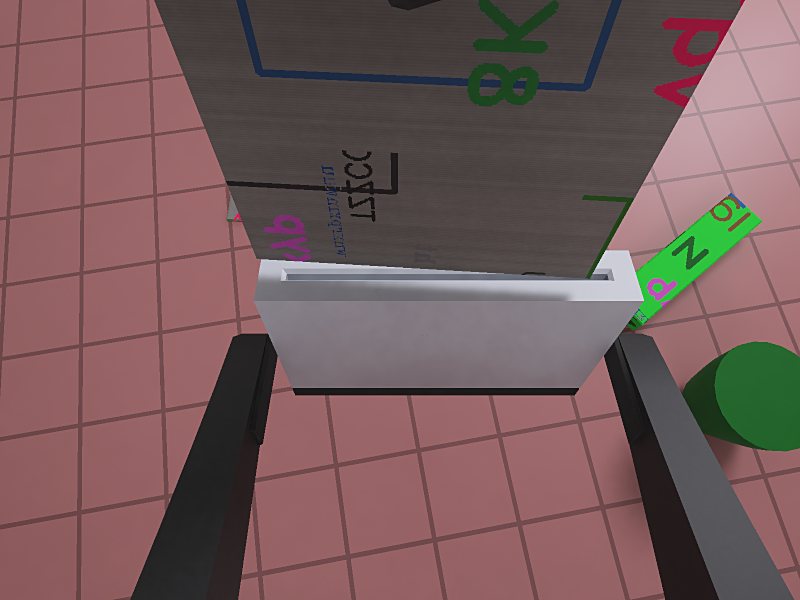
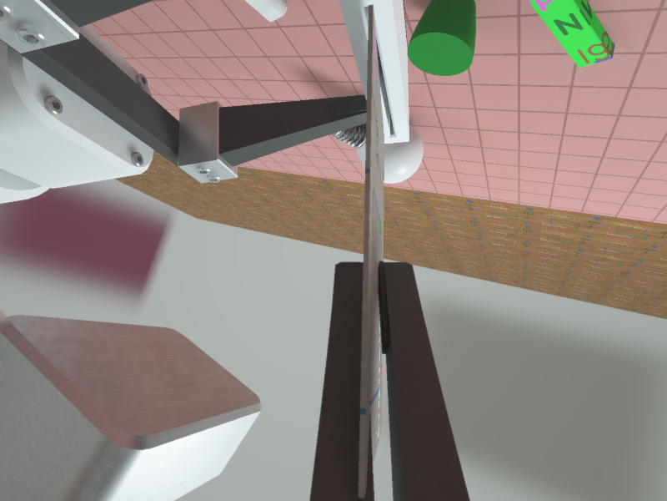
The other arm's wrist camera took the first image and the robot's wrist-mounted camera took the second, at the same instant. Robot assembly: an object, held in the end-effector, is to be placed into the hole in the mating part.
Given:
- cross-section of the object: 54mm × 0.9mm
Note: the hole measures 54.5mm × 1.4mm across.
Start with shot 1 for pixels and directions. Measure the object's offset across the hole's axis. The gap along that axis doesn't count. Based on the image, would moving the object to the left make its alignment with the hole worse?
Yes
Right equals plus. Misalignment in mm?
-4.4 mm
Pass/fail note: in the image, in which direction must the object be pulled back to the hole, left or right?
Right
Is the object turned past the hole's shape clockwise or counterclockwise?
clockwise
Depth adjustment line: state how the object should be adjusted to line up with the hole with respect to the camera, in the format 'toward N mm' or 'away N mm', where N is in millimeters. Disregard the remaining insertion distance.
away 1.1 mm
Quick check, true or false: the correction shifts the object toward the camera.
False
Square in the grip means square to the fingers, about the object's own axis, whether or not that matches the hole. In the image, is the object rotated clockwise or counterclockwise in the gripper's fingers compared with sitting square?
counterclockwise
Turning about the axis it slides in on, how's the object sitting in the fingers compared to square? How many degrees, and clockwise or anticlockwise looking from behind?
8 degrees anticlockwise
